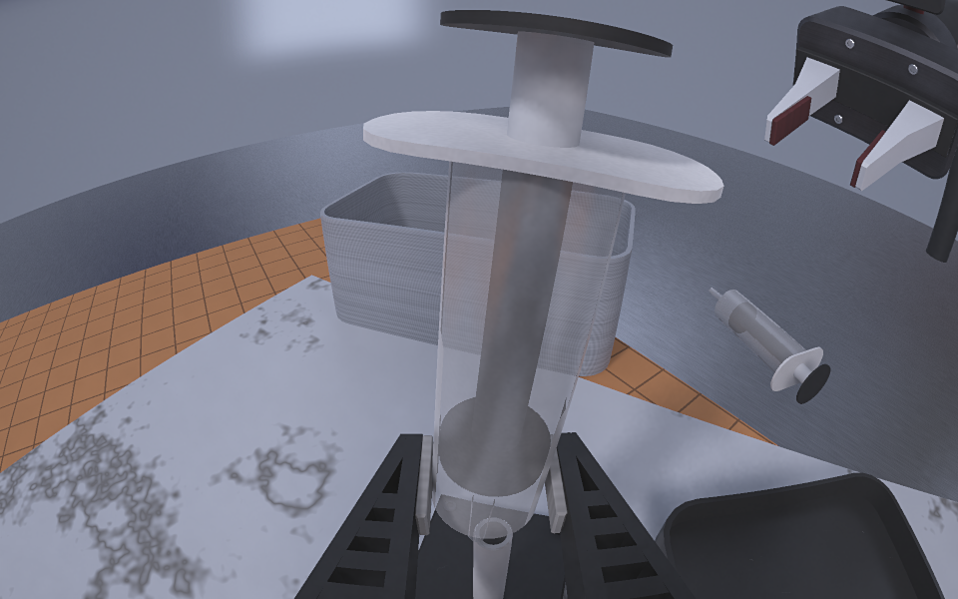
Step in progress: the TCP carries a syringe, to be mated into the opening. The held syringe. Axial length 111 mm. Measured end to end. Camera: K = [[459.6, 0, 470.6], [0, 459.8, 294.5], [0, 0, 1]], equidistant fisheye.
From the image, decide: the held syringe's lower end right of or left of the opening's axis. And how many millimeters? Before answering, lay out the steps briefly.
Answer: Tip at (476, 534), opening at (493, 533)
Gap along the axis ≈ 2.0 mm
Pushed straight in, it lands at (476, 538)
Its miss has a component of 16.5 px left
Scale that way ≈ 3.86 px/mm
Offset = 16.5 / 3.86 = 4.3 mm
=> left, 4.3 mm

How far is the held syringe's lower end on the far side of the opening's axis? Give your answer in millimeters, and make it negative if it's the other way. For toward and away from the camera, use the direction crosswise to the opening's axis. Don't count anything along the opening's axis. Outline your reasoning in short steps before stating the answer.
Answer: Tip at (476, 534), opening at (493, 533)
Gap along the axis ≈ 2.0 mm
Pushed straight in, it lands at (476, 538)
Its miss has a component of 6.1 px closer to the camera
Scale that way ≈ 3.23 px/mm
Offset = 6.1 / 3.23 = 1.9 mm
=> -1.9
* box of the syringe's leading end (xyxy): [468, 528, 484, 541]
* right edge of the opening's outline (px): (507, 533)
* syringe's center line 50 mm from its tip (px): (502, 398)
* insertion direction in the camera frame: [0.00, 0.86, 0.52]
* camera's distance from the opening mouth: 12.5 cm
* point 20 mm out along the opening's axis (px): (496, 491)
